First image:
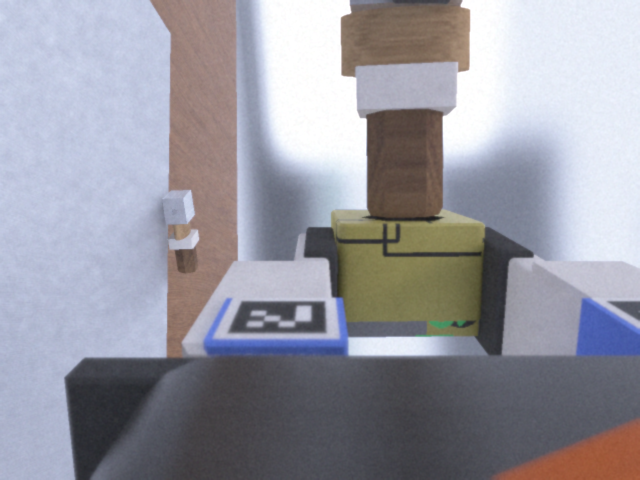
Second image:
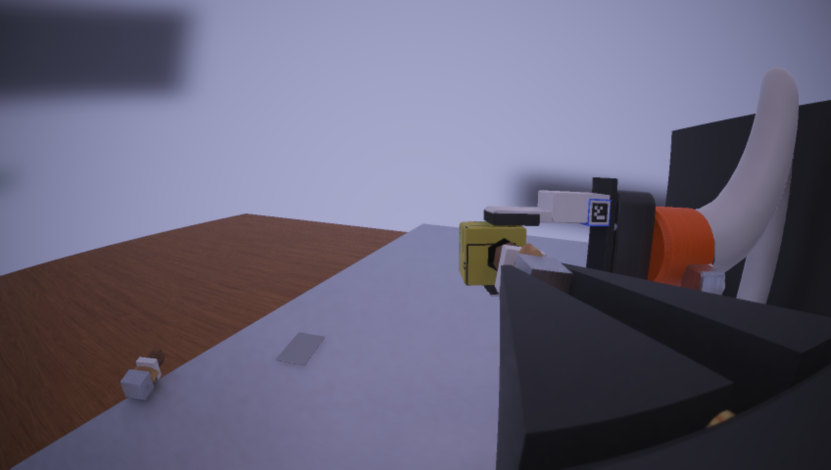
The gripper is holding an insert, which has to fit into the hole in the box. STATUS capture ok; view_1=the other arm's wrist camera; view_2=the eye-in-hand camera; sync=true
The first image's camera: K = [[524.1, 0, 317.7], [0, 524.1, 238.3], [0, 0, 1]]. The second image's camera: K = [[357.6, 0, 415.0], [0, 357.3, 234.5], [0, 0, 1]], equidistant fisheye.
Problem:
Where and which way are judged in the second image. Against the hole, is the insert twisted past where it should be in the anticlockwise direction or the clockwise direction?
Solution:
clockwise
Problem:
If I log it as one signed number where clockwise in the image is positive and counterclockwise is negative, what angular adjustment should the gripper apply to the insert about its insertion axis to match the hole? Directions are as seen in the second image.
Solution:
-8.6°
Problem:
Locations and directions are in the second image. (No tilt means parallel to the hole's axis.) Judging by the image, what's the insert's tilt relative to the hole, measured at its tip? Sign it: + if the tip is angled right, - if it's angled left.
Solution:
1.7°
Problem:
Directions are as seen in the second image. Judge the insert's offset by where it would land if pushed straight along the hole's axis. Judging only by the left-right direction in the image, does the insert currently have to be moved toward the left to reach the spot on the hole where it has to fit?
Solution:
Yes
